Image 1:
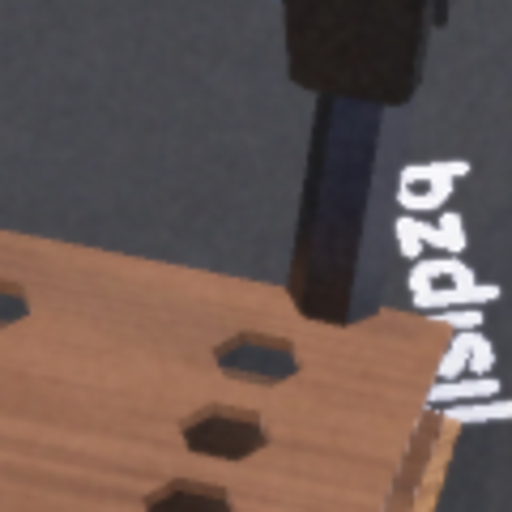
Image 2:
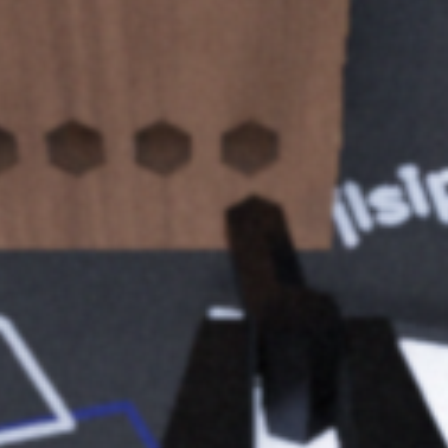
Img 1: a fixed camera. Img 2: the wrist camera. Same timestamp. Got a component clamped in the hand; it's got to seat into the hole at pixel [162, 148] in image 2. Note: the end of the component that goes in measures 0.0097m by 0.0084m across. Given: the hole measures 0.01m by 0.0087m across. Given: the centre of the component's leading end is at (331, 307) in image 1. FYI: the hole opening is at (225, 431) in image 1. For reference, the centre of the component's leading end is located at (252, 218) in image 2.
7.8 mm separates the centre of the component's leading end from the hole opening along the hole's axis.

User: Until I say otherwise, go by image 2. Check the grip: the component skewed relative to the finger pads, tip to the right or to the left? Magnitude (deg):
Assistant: 8° left

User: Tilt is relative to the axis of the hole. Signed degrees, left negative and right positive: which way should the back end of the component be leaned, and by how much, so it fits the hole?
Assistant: -9°

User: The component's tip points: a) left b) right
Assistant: a

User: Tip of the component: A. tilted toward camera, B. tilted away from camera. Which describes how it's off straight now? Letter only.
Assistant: A

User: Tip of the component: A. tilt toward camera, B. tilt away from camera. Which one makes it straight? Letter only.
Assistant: B

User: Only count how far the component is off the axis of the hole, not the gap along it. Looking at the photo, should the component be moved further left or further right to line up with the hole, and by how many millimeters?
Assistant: Further left, 14 mm

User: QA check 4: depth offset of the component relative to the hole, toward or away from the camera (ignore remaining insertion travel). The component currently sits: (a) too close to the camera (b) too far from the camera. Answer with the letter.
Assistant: b

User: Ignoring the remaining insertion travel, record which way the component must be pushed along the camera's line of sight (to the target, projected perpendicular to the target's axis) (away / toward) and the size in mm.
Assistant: Toward, 6 mm

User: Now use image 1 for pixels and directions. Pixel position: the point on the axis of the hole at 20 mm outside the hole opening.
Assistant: (233, 263)

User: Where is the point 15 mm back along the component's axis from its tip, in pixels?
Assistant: (354, 170)

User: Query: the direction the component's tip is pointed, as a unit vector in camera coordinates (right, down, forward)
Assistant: [-0.16, 0.75, 0.64]

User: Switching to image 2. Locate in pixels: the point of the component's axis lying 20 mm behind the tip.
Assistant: (276, 306)

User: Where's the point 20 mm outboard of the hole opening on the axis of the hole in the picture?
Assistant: (153, 222)

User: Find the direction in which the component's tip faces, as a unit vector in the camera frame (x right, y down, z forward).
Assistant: [-0.15, -0.62, 0.77]

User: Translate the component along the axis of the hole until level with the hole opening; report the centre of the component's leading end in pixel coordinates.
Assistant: (252, 190)

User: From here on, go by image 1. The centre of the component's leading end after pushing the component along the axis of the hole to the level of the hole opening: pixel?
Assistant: (326, 370)
